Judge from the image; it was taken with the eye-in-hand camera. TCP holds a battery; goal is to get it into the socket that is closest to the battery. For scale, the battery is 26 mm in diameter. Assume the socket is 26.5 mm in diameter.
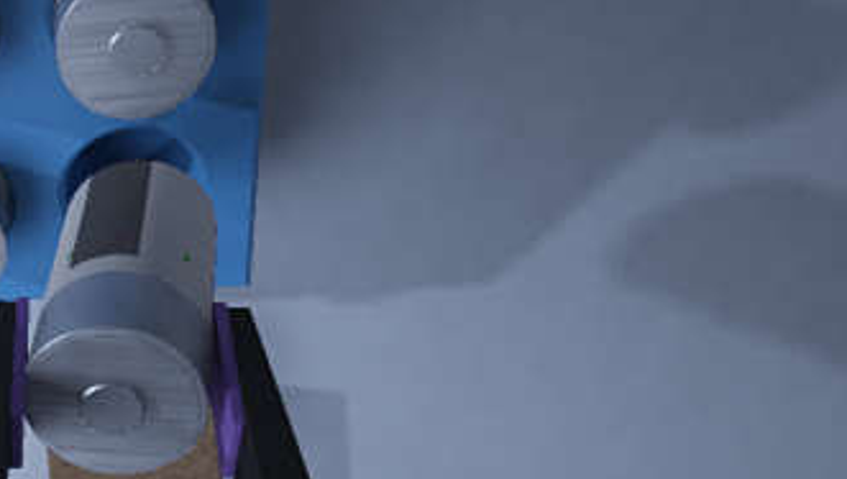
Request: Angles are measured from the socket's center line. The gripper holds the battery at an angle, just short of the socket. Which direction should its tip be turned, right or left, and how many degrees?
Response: Left, 8.2 degrees
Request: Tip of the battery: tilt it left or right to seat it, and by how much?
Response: Left by 8.2°
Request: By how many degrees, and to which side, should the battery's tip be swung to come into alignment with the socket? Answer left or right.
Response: 8.2 degrees, left
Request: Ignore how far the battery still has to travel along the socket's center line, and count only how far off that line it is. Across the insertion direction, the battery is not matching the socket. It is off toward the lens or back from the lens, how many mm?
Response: Toward the lens, 8.5 mm.
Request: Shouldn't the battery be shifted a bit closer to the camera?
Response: No
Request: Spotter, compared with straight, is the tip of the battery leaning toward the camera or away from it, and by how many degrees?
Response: Away from the camera, 5.5°
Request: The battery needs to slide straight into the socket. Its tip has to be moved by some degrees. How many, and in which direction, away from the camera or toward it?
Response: 5.5 degrees, toward the camera.
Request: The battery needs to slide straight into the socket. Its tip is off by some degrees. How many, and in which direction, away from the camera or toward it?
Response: 5.5 degrees, away from the camera.
